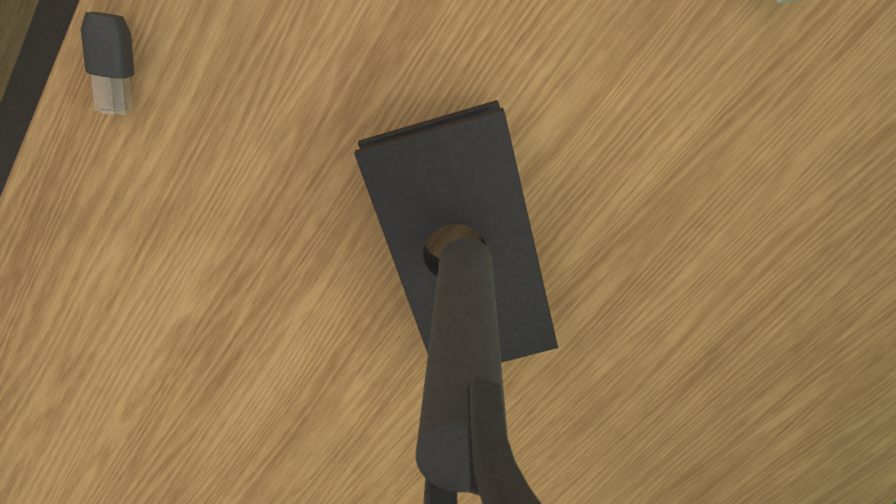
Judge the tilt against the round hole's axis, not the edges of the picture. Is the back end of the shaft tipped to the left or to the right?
left

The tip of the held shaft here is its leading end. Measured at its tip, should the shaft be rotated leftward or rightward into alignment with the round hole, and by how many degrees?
Leftward, 5°

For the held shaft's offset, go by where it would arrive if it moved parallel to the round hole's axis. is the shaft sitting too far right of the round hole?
yes

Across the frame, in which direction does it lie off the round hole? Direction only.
right

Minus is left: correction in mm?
-3.9 mm

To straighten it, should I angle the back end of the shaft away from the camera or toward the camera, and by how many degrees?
Away from the camera, 3 degrees

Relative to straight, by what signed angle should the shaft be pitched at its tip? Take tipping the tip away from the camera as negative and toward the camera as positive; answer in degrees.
+3°

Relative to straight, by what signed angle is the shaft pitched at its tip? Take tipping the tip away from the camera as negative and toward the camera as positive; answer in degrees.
-3°

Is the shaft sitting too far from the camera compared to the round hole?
Yes

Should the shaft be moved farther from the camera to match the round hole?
No
